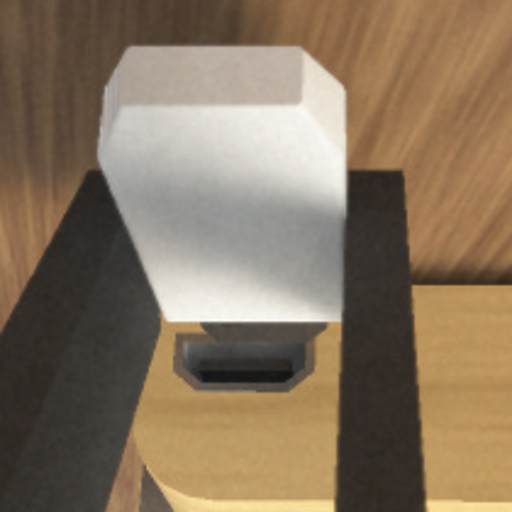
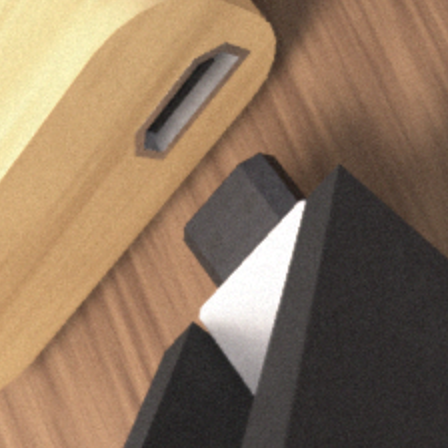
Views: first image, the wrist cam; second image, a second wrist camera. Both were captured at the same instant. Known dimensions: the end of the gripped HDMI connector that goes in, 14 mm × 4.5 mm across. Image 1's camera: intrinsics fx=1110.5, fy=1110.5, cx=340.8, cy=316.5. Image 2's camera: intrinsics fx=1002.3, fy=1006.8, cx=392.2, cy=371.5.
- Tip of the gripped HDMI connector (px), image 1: (264, 324)
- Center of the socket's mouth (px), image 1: (244, 362)
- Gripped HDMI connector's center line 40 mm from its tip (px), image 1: (222, 123)
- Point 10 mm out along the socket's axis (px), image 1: (234, 328)
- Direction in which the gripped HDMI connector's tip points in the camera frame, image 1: [0.02, 0.40, 0.92]
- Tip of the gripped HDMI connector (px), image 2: (222, 196)
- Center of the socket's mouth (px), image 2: (185, 102)
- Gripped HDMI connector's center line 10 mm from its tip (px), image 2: (272, 264)
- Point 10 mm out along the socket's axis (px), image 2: (236, 167)
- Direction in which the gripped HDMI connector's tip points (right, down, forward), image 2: [-0.59, -0.78, 0.23]
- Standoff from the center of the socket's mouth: 11.1 mm
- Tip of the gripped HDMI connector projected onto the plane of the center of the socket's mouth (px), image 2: (167, 124)
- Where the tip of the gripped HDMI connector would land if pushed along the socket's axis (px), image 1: (273, 362)

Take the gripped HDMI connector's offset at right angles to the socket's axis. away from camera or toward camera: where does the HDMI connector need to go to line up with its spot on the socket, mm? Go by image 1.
away from camera, 1.0 mm

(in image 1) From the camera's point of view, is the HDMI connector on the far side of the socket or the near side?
The near side

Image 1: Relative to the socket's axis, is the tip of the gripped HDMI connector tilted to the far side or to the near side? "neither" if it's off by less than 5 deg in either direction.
neither

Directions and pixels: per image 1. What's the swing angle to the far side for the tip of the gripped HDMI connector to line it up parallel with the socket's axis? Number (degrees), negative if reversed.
-1.3

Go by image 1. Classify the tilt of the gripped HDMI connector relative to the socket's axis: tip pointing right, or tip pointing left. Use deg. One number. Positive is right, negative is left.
-0.2

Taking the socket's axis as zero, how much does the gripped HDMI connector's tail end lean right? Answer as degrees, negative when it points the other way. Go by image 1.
0.2

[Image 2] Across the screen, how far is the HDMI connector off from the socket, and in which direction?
3.2 mm to the left

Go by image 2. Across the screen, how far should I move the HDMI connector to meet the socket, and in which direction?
3.2 mm to the right

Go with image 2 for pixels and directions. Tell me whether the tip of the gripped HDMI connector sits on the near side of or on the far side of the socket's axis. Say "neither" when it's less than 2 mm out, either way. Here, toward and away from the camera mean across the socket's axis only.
neither

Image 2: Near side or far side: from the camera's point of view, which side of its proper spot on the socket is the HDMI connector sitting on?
Far side
